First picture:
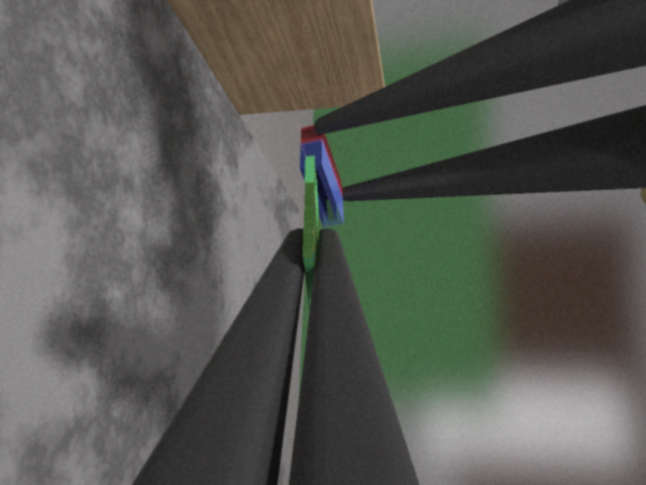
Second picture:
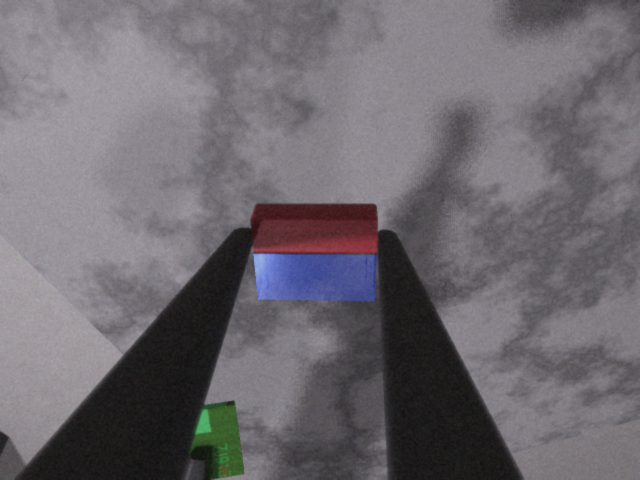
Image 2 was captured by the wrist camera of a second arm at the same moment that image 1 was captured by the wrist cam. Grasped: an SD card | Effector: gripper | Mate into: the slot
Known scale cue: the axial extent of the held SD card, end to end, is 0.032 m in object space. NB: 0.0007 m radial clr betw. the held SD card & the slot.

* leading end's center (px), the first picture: [313, 192]
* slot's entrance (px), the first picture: [322, 197]
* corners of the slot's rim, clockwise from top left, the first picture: [307, 172], [317, 170], [336, 220], [327, 222]
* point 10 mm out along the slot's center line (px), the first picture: [322, 217]
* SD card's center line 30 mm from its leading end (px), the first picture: [311, 285]
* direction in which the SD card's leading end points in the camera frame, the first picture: [0.00, -0.74, 0.67]
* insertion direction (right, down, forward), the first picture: [-0.01, -0.75, 0.66]
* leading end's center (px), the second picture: [193, 408]
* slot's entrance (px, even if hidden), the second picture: [316, 291]
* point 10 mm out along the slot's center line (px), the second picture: [317, 320]
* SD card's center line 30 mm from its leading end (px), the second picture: [205, 474]
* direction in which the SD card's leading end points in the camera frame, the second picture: [-0.01, -0.86, -0.51]
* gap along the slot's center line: 37 mm
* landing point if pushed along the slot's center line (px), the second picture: [172, 307]
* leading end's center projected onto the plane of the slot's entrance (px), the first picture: [313, 109]

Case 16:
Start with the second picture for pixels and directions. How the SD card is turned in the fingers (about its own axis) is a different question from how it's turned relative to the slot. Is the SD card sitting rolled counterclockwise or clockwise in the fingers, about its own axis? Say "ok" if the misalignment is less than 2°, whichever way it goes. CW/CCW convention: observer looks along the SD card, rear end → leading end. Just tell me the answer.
ok

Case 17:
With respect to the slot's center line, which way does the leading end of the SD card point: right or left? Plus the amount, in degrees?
0°

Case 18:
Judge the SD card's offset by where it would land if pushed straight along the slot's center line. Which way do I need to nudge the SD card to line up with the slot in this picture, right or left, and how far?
Right, 37 mm

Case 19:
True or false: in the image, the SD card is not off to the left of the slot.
False

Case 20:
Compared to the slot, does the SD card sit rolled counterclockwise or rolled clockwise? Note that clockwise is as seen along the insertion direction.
clockwise

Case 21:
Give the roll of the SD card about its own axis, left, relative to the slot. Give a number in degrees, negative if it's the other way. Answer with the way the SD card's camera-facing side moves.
-13
